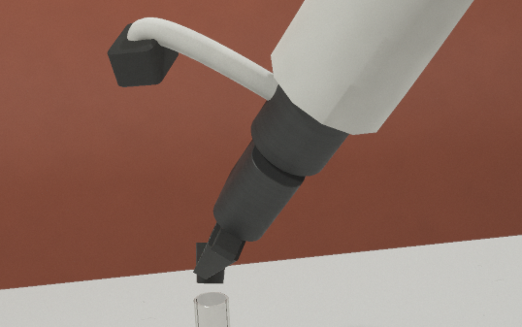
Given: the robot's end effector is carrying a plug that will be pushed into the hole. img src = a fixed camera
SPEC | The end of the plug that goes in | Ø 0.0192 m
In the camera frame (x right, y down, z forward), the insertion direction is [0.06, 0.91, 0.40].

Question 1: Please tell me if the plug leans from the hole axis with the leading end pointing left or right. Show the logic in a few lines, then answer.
Leading end at (210, 283)
10 mm back along its center line: (210, 268)
If it were straight, that would be at (209, 269)
The difference has a component of 1.5 px right
At about 1.54 px/mm, that's 1.5 / 1.54 = 1.0 mm
Its rear end leans asin(1.0 / 10) = 6° that way, so its leading end points left
Final answer: left

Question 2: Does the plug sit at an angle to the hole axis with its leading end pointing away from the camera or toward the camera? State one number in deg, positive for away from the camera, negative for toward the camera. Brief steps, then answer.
If it were straight, the plug would be seen about 66° from end-on
It's seen about 88° from end-on
Its rear end leans 88 - 66 = 22° away from the camera, so its leading end points toward the camera
Final answer: -22

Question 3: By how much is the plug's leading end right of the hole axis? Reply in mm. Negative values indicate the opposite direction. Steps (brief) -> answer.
Leading end at (210, 283), hole at (211, 299)
Gap along the axis ≈ 12.1 mm
Pushed straight in, it lands at (211, 300)
Its miss has a component of 0.1 px left
Scale that way ≈ 1.52 px/mm
Offset = 0.1 / 1.52 = 0.1 mm
Final answer: -0.1
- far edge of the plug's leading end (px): (209, 282)
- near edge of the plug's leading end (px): (210, 283)
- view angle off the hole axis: 65°
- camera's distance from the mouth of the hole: 66.5 cm
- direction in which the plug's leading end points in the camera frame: [-0.04, 1.00, 0.03]
